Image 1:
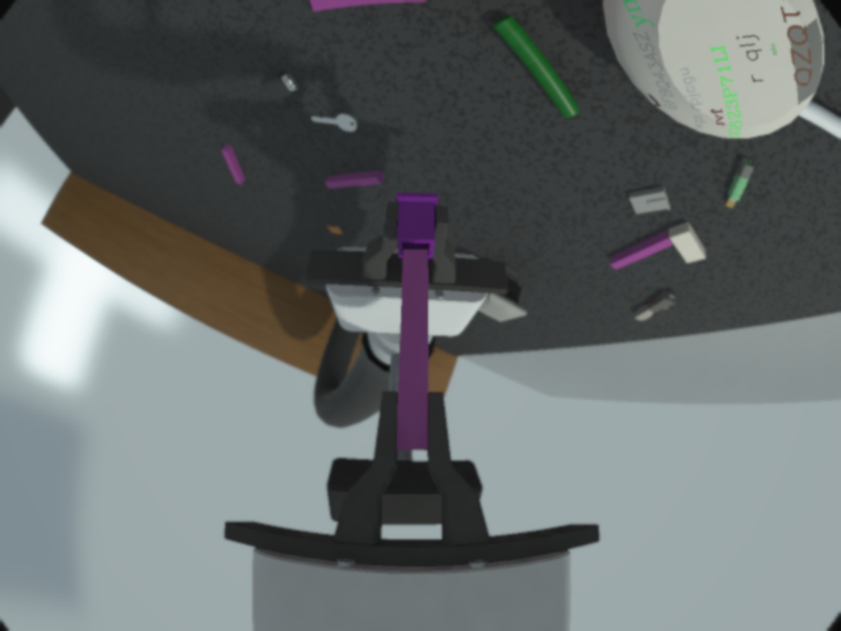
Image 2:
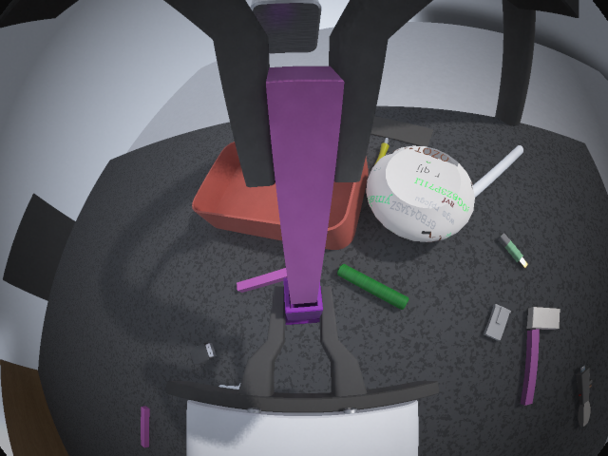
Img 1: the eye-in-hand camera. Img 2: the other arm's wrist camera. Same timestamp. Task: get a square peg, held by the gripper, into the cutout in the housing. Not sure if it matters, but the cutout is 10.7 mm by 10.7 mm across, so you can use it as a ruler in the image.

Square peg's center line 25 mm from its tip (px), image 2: x=302, y=257

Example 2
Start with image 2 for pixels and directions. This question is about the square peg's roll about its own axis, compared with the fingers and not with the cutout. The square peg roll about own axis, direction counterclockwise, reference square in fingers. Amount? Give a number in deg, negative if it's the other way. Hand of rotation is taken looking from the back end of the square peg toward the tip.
0

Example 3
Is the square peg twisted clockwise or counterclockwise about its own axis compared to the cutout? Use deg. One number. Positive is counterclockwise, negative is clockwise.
0

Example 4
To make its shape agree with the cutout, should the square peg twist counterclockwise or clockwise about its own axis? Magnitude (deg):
0°
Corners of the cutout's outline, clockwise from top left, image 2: x=288, y=281, x=315, y=279, x=318, y=305, x=289, y=308

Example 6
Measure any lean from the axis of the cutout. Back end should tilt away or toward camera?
toward
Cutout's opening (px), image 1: x=415, y=249
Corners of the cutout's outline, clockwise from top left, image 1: x=402, y=242, x=429, y=243, x=428, y=256, x=402, y=256
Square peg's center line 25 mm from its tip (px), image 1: x=414, y=313
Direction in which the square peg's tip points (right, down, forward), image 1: [0.01, -0.92, 0.40]
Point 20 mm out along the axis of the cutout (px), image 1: x=414, y=295
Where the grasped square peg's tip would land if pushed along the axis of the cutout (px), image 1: x=415, y=249

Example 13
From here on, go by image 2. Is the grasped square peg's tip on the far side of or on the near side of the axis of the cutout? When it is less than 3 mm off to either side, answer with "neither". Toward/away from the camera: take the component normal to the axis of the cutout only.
neither
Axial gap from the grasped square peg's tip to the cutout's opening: 3.2 mm
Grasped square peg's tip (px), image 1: x=415, y=256
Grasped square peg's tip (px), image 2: x=302, y=291
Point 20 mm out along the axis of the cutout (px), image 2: x=303, y=276
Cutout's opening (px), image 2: x=302, y=293
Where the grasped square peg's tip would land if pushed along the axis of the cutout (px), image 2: x=302, y=293
